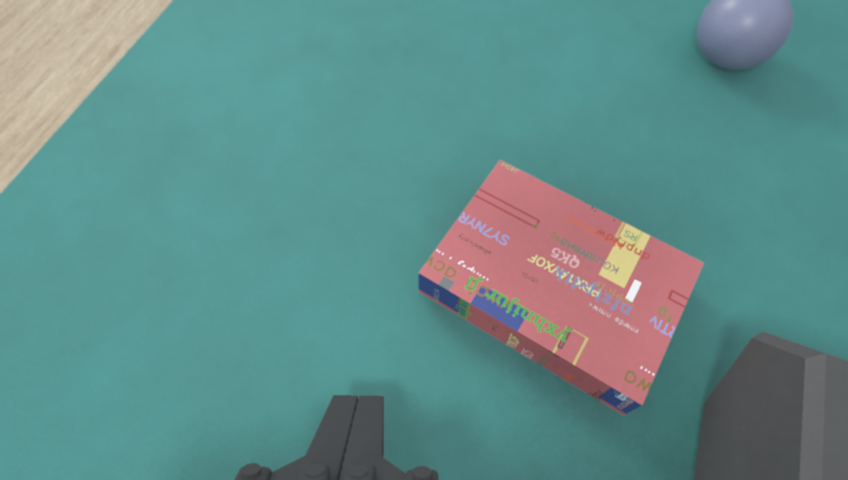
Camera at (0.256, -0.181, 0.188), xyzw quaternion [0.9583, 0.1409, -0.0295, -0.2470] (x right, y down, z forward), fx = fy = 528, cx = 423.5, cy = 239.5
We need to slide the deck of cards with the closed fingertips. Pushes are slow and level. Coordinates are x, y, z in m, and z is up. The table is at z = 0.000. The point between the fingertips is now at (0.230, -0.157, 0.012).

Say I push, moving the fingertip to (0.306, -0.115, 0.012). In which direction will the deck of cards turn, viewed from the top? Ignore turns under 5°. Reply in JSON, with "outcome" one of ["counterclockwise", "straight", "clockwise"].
{"outcome": "counterclockwise"}

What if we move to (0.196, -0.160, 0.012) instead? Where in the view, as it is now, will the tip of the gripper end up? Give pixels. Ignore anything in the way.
(256, 401)
